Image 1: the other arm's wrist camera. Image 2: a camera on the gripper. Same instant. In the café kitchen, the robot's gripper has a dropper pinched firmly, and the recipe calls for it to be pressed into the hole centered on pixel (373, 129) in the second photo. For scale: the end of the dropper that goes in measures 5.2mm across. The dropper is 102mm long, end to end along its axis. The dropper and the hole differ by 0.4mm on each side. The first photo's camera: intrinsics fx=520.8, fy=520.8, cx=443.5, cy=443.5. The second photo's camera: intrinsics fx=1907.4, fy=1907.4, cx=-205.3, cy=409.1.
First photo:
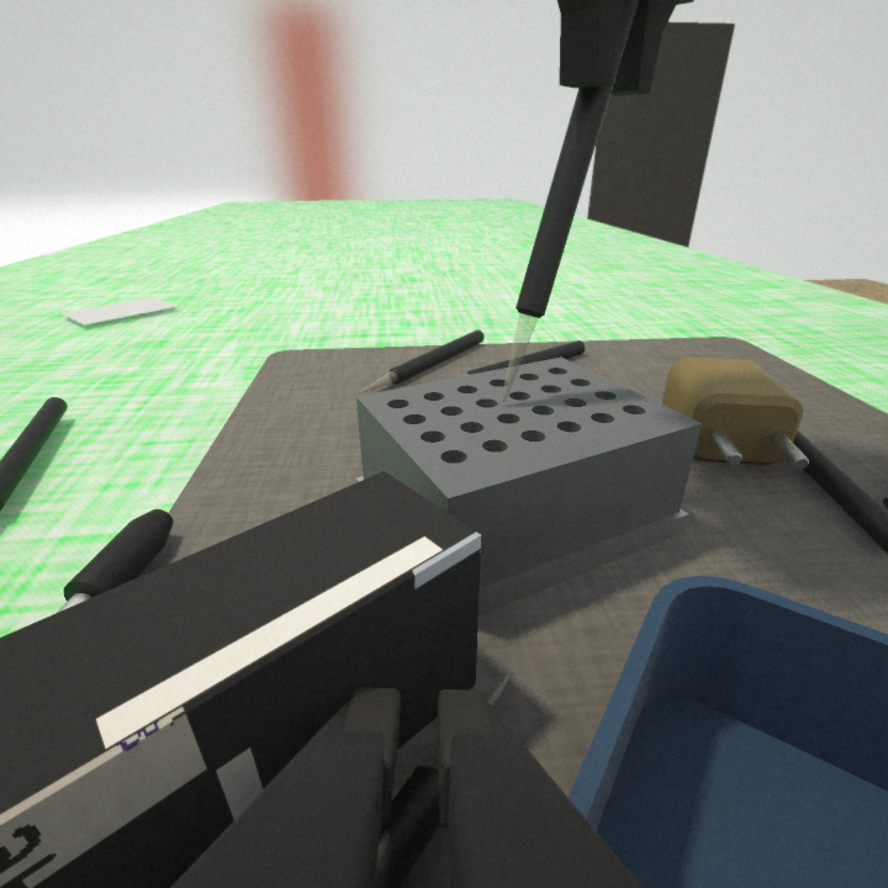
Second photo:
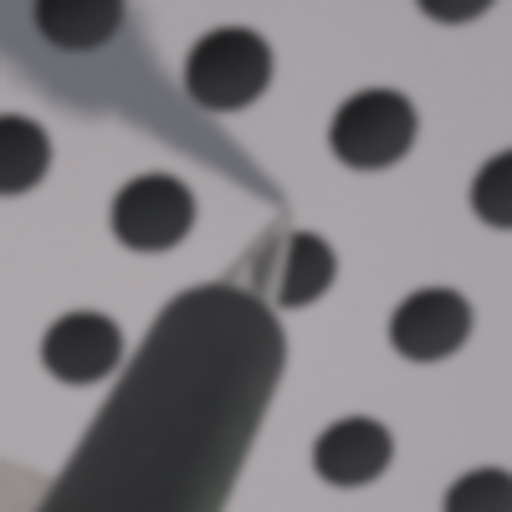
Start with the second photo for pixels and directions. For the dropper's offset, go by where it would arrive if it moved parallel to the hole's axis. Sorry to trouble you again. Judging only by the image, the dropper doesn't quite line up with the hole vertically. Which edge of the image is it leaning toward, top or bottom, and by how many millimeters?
Bottom, 6 mm

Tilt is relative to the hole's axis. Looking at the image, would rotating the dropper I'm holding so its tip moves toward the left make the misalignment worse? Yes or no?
No

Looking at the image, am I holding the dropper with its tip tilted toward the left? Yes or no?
No

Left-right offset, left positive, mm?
5 mm
